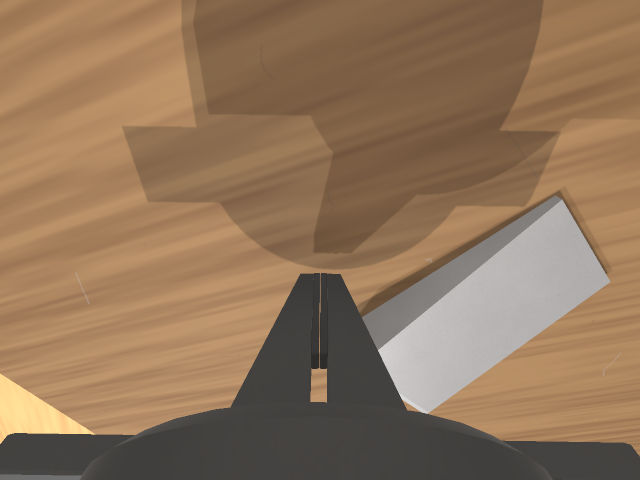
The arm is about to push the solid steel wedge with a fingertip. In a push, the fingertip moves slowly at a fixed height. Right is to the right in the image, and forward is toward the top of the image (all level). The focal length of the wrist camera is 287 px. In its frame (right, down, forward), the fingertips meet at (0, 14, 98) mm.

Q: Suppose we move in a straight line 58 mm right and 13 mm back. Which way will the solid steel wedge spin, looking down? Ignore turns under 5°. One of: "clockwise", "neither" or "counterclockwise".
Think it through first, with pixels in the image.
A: The push goes from (320, 280) to (481, 307).
In the image, it goes mostly right.
The center of mass is at (451, 328).
The push's line passes above the center of mass.
Pushing right, above the center of mass, turns it clockwise.
Answer: clockwise

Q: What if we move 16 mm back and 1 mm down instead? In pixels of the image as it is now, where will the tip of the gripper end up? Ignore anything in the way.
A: (320, 312)

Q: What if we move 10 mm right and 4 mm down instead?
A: (348, 272)
